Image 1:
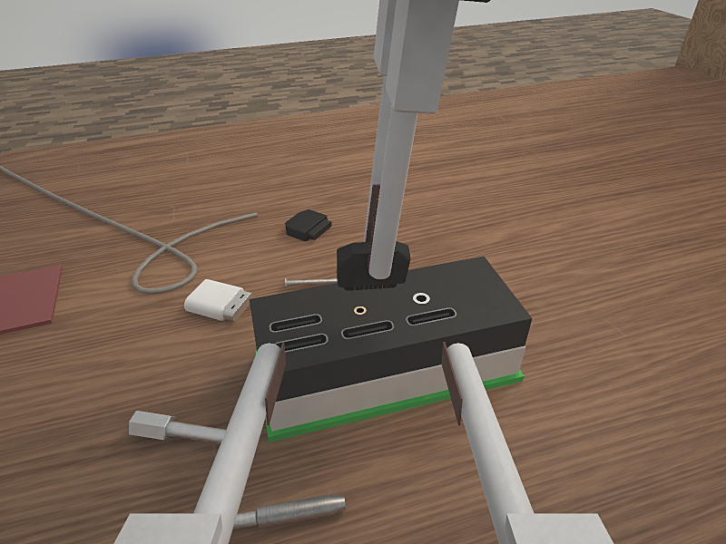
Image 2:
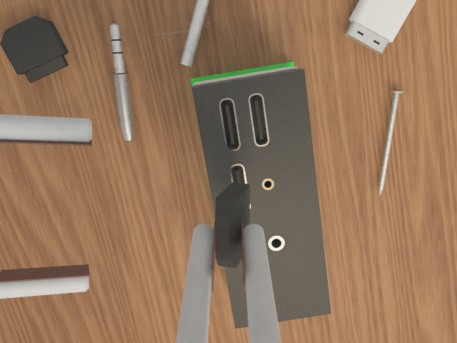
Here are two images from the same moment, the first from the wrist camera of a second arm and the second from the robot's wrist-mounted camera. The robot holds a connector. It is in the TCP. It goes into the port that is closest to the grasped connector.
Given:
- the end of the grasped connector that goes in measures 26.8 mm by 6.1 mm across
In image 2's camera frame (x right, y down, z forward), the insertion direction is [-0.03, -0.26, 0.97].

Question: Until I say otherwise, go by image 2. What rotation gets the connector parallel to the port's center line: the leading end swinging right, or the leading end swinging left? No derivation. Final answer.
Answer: Left
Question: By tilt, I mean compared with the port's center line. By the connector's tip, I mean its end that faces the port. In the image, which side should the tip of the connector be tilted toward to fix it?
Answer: Left
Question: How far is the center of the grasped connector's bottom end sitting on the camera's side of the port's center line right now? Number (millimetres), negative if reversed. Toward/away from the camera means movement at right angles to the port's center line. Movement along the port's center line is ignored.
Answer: -1.5
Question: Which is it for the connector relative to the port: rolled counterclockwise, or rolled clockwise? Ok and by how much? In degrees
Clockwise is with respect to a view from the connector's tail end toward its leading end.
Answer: 9° clockwise
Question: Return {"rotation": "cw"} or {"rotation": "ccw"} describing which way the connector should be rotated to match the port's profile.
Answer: {"rotation": "ccw"}
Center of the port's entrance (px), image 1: (367,329)
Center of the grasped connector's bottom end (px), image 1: (370,284)
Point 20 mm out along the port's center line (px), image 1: (367,301)
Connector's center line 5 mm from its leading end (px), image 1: (370,279)
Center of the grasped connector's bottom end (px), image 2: (244,210)
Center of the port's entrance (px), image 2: (240,188)
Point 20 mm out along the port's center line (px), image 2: (242,200)
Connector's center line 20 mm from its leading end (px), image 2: (231,226)
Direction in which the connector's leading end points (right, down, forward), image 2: [0.32, -0.27, 0.91]
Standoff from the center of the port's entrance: 31.4 mm
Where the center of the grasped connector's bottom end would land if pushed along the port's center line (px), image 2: (240,191)
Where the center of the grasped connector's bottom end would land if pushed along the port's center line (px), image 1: (370,328)
